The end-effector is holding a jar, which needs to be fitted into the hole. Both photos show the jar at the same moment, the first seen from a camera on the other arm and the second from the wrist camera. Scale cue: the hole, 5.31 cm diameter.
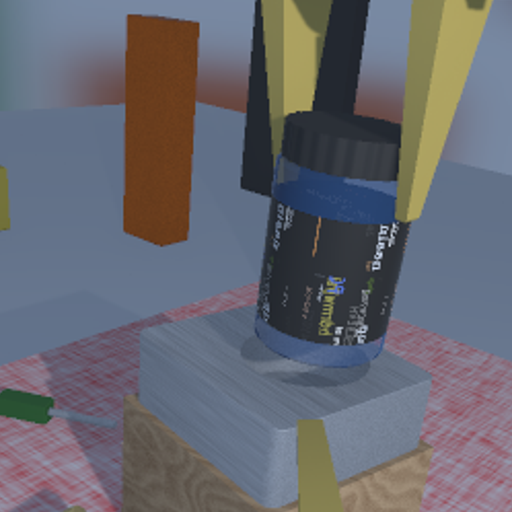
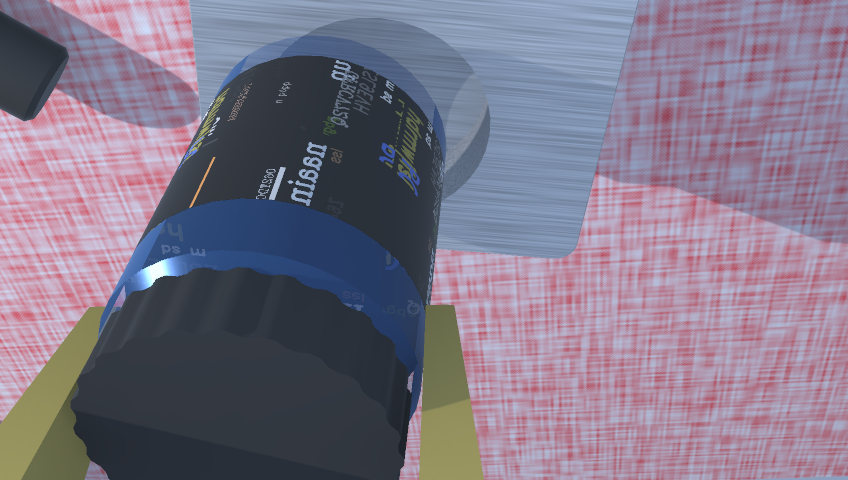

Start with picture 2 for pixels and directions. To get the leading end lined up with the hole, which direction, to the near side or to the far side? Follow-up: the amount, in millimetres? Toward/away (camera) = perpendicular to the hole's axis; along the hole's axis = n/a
2.0 mm to the far side
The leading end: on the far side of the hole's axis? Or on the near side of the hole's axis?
near side
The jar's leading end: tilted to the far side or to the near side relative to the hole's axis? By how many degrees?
0.6° to the near side
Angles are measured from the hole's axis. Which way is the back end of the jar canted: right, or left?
It's canted left.
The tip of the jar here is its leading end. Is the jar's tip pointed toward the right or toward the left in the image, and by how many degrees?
Toward the right, 2.3°
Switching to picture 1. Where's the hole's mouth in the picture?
[305, 355]
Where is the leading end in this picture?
[317, 338]
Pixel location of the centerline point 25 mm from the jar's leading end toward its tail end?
[328, 279]
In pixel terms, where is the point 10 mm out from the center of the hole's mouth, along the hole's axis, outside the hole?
[308, 333]
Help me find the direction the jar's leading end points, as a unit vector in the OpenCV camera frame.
[-0.12, 0.88, 0.47]
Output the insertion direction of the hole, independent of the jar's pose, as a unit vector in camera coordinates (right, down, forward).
[-0.10, 0.89, 0.44]
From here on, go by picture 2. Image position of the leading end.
[330, 138]
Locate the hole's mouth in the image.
[375, 125]
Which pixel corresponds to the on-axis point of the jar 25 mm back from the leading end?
[309, 208]
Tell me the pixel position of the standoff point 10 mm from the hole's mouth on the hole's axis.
[371, 149]
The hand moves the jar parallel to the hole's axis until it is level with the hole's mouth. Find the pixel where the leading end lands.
[336, 109]
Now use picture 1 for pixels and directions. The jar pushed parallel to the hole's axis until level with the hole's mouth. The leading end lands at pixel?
[314, 366]
